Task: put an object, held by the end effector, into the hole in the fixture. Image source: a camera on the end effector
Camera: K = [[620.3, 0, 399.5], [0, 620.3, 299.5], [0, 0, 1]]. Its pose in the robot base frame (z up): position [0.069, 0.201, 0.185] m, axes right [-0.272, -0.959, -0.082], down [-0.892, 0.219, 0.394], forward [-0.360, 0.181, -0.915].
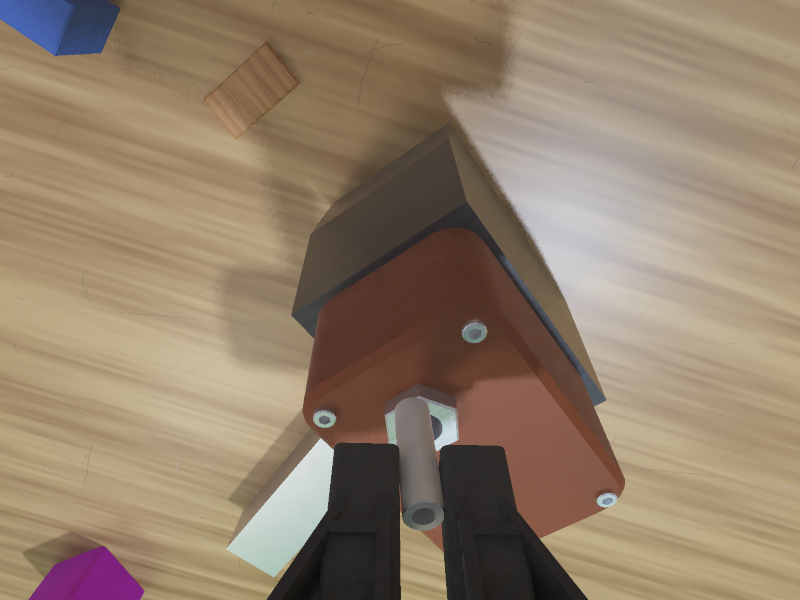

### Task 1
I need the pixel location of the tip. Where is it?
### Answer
(411, 411)

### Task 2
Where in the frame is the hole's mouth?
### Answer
(422, 429)

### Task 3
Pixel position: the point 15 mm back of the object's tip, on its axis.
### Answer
(419, 475)

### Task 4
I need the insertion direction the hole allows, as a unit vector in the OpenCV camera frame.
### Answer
[-0.02, -0.52, 0.85]

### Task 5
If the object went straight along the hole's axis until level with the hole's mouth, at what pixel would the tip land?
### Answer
(411, 400)

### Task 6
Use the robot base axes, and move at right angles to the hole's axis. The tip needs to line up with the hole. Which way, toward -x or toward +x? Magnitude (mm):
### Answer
7.2 mm -x

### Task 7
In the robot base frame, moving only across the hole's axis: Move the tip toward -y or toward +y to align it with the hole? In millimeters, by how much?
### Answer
0.1 mm -y

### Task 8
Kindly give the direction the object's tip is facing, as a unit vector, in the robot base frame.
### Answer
[0.14, 0.10, -0.98]

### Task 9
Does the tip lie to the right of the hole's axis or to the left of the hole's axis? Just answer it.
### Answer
Left

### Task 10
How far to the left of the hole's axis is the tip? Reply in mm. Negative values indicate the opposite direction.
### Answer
1.7

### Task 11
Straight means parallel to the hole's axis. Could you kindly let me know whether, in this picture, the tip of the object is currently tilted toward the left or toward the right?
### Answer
The tip is tilted toward the left.

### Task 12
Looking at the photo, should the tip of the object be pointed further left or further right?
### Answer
It should be pointed further right.

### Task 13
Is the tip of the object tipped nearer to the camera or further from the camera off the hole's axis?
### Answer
Further

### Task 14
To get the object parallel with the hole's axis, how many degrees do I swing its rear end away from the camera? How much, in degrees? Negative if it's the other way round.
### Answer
1.8

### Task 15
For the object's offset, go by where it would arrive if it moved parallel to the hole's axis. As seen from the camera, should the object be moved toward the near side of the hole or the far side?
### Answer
far

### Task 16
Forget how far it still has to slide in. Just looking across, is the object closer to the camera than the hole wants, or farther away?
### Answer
closer

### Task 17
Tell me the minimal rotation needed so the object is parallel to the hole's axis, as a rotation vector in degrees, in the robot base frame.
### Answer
[-3, -1, -1]
